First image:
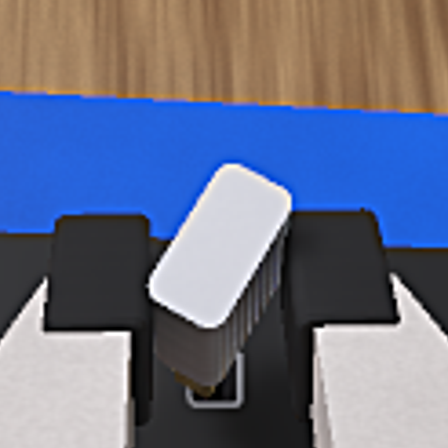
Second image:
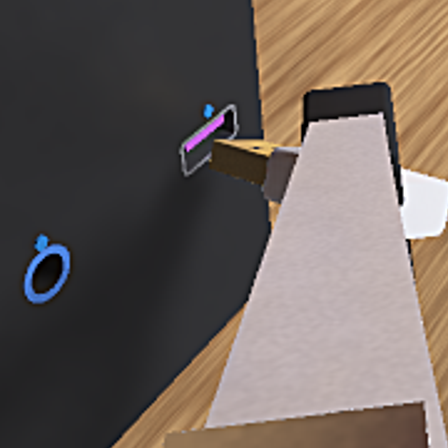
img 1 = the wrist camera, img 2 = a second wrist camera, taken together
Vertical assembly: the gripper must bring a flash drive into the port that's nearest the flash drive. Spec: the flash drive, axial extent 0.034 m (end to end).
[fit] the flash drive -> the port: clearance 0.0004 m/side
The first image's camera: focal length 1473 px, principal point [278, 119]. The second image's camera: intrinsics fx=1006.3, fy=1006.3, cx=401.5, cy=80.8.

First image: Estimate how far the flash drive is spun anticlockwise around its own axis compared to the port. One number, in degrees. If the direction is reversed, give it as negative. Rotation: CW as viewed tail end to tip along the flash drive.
-31

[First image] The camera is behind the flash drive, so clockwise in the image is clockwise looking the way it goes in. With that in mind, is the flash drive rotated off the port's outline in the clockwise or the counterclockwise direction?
It's rotated off in the clockwise direction.

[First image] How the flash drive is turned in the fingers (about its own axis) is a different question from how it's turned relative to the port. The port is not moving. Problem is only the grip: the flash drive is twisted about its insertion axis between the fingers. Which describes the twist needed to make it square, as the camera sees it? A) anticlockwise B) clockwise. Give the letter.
A

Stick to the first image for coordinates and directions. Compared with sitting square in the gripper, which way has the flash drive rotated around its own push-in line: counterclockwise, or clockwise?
It has rotated clockwise, by 32 degrees.

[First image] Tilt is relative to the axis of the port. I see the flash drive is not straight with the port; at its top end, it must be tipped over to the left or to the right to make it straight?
It must be tipped to the right.

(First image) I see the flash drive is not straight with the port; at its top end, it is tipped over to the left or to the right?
It is tipped to the left.

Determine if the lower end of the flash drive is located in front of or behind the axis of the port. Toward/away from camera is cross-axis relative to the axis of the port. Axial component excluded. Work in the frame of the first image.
In front

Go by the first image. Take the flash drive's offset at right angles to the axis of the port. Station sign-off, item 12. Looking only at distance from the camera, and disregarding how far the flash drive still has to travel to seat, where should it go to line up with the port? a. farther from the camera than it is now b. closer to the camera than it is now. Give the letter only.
a

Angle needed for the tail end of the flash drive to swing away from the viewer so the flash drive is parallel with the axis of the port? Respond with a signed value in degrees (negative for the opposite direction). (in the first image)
8

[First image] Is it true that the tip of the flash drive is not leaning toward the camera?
Yes

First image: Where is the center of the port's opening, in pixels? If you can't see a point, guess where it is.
[213, 350]

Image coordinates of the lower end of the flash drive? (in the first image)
[218, 344]

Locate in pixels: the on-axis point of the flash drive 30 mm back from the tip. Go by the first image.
[220, 258]

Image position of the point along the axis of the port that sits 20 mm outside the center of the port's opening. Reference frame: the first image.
[239, 283]

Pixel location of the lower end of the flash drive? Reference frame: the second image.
[236, 154]

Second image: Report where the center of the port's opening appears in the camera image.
[209, 139]

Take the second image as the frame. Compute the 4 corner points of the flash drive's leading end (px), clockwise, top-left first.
[212, 139], [264, 140], [258, 168], [207, 168]

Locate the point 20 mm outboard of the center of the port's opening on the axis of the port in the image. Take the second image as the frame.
[316, 176]

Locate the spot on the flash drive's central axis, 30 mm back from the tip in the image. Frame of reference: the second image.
[396, 202]

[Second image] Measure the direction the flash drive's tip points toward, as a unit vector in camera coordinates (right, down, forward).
[-0.83, -0.19, 0.53]

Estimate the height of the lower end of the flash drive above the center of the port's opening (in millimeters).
6.4 mm

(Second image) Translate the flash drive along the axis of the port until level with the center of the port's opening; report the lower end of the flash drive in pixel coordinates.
[203, 142]

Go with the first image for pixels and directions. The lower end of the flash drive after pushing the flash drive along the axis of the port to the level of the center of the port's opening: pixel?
[210, 363]
